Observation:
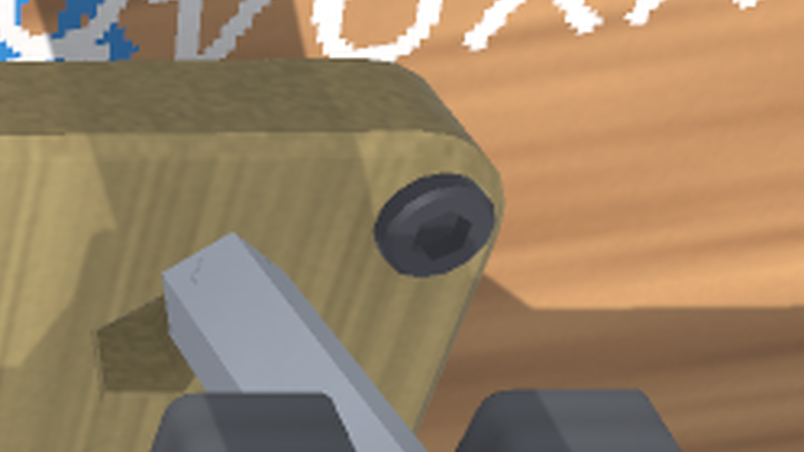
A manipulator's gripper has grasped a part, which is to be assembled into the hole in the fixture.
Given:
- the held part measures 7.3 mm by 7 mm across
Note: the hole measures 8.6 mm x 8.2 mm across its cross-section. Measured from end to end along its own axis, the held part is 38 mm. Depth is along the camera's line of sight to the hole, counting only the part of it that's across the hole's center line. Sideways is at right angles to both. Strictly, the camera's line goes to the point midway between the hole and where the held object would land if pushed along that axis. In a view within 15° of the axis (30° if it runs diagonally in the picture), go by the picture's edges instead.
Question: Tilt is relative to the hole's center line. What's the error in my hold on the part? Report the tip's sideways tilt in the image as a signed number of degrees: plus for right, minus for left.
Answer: -3.8°

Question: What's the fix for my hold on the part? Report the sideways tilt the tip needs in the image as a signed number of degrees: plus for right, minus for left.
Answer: 3.8°

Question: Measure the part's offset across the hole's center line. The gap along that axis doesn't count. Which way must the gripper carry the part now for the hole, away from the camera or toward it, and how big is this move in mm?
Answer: Away from the camera, 7 mm.

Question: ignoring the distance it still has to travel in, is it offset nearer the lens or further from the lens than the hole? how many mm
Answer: nearer the lens, 7 mm

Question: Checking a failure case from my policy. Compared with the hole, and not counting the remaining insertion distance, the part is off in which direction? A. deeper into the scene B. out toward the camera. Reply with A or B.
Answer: B

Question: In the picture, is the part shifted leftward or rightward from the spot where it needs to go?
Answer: It's shifted rightward.

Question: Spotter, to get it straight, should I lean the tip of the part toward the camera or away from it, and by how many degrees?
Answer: Toward the camera, 4.9°
